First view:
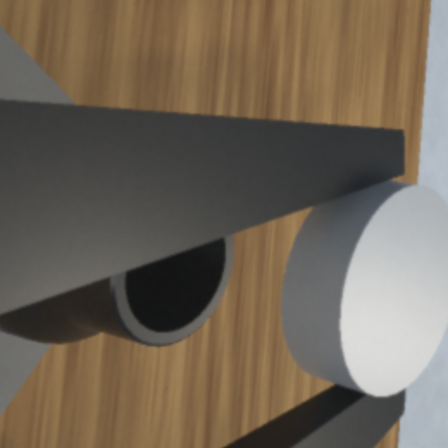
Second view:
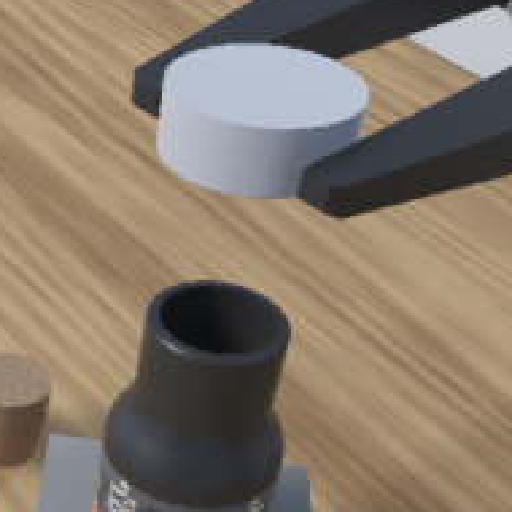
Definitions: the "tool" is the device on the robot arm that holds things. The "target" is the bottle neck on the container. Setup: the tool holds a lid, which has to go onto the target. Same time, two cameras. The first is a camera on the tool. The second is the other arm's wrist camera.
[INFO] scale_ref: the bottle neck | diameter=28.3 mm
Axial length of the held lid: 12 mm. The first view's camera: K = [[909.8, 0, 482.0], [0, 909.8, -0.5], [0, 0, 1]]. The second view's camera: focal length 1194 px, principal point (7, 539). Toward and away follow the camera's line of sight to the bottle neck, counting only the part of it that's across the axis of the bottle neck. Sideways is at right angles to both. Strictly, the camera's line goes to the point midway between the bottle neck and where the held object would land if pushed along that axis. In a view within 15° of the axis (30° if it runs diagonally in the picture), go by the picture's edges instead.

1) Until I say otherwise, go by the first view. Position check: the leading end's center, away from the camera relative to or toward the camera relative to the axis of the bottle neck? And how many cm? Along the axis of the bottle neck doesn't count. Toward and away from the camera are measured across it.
Away, 0.24 cm
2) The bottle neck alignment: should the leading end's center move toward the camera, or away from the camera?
Toward
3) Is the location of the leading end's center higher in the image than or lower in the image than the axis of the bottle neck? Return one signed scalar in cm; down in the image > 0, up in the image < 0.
-0.45
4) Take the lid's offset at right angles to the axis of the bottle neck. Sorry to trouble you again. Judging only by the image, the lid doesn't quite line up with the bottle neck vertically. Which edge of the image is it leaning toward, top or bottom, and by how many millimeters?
Top, 4.5 mm
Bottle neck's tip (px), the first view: (178, 267)
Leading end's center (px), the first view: (347, 274)
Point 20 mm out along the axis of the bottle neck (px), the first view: (257, 284)
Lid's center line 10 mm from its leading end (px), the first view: (396, 286)
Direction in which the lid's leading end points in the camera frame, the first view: [-0.86, -0.03, 0.50]
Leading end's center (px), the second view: (254, 152)
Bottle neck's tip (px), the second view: (218, 319)
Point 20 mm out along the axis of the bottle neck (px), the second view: (238, 226)
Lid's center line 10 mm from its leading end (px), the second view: (264, 94)
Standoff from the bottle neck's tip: 3.69 cm
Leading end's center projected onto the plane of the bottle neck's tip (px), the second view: (216, 333)
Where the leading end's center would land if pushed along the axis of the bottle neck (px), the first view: (195, 244)
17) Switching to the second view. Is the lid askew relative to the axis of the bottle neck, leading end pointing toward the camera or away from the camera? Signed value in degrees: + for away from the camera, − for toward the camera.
0
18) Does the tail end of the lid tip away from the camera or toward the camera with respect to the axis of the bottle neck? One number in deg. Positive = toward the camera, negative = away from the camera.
0
